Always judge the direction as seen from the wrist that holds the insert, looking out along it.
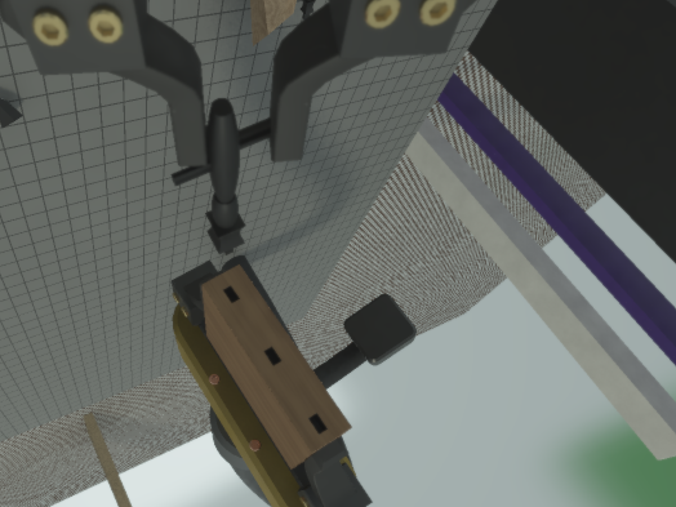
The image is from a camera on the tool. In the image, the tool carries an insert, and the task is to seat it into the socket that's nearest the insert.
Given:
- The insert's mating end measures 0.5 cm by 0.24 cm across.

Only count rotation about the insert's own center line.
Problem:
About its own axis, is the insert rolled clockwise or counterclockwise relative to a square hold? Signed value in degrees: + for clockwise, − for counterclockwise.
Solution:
-23
